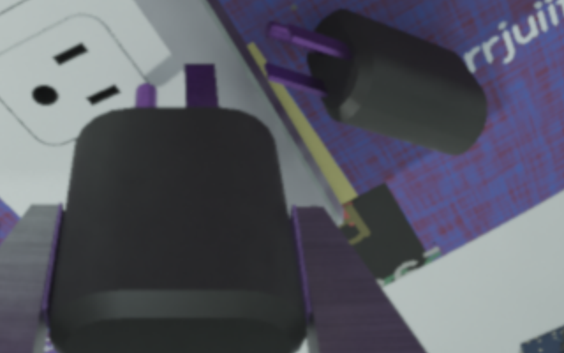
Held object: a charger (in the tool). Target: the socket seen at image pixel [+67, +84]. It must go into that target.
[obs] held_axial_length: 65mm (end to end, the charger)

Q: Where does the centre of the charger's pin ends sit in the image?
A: (174, 90)
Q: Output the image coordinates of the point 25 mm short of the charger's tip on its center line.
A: (175, 169)
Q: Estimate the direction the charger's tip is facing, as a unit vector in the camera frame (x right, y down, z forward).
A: [-0.02, -0.61, 0.80]
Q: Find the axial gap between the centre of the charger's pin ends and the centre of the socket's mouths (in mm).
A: 2
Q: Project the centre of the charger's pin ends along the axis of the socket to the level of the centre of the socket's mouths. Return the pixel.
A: (174, 85)
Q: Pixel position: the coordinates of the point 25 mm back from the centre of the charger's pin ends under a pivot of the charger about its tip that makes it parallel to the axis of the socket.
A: (177, 177)
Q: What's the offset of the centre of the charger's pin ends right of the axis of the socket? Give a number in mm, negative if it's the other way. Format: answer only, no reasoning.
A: +23
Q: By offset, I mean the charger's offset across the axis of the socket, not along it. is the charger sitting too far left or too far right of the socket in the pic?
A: too far right
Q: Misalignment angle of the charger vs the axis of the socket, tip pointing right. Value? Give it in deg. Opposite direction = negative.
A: +1.3
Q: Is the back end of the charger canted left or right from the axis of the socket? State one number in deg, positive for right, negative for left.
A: -1.3
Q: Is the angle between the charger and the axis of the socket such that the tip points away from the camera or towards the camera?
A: away
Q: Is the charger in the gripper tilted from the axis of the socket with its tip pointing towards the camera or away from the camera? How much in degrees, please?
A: 4.1 deg away
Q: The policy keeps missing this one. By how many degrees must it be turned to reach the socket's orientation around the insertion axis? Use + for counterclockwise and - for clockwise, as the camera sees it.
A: 29.3°
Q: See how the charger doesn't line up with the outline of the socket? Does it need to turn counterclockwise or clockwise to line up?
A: counterclockwise
